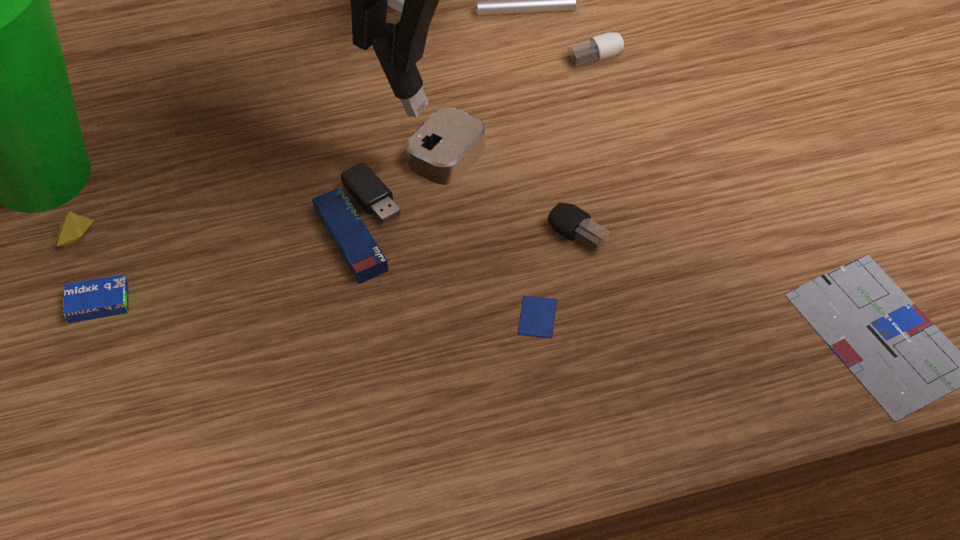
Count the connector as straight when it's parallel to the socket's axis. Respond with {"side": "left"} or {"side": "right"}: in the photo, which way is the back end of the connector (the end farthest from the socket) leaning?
{"side": "left"}

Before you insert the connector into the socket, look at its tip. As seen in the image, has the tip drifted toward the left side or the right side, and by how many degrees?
The right side, 14.2 degrees

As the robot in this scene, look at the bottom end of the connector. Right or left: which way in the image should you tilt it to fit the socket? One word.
left

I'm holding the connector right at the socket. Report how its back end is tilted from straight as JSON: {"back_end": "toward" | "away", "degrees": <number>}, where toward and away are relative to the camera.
{"back_end": "away", "degrees": 3.7}

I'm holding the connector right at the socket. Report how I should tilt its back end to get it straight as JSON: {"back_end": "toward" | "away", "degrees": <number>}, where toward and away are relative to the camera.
{"back_end": "toward", "degrees": 3.7}

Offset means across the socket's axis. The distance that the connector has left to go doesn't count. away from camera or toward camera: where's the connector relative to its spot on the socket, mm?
toward camera, 6.8 mm

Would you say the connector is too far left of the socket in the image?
Yes
